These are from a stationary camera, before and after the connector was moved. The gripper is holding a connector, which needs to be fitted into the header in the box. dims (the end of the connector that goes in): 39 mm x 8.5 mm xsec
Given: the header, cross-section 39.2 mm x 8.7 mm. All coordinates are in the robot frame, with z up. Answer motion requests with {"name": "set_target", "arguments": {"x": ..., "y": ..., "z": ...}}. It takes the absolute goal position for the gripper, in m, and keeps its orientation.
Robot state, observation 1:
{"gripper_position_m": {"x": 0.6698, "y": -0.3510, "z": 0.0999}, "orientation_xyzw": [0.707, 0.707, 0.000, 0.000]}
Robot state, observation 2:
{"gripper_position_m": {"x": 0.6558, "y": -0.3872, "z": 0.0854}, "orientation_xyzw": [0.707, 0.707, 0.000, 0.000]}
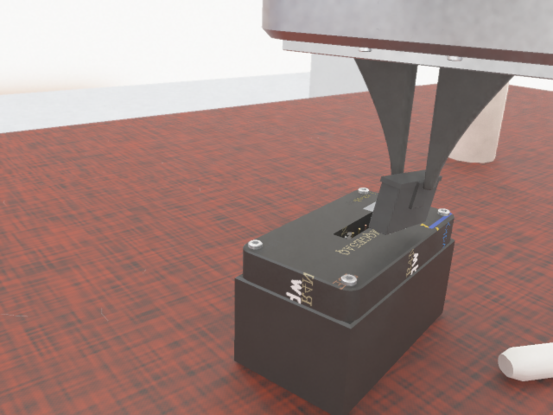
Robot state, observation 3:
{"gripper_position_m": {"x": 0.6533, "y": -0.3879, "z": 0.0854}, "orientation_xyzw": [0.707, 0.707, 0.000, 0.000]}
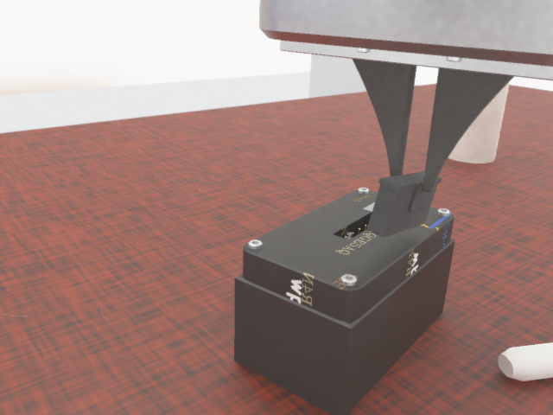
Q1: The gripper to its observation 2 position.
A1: {"name": "set_target", "arguments": {"x": 0.6558, "y": -0.3872, "z": 0.0854}}
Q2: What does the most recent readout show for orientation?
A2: [0.707, 0.707, 0.000, 0.000]
